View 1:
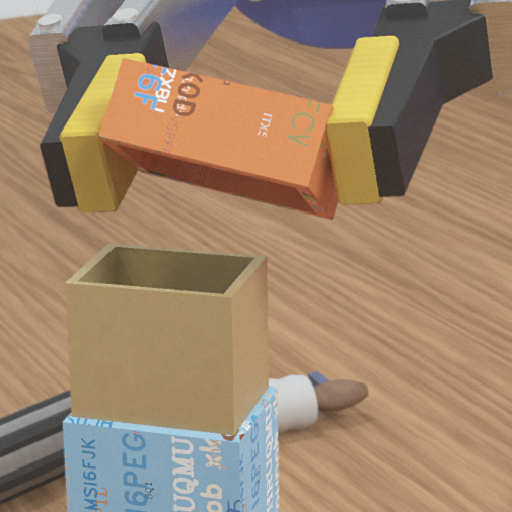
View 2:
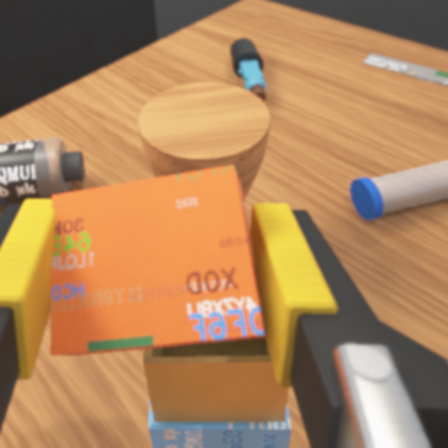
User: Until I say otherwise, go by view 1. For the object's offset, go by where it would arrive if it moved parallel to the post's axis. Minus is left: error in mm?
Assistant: 9.0 mm
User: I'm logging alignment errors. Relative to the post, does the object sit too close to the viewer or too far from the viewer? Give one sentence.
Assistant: It sits too close to the viewer.
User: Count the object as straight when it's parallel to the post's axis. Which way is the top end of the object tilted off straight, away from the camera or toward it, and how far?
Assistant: Away from the camera, 25 degrees
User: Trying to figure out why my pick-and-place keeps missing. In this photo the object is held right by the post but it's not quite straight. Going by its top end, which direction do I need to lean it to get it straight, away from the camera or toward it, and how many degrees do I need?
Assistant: Toward the camera, 25°
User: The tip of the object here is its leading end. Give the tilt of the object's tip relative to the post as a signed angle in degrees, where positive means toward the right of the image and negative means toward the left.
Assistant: -18°
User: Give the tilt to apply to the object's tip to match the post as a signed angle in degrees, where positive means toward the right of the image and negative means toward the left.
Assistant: +18°
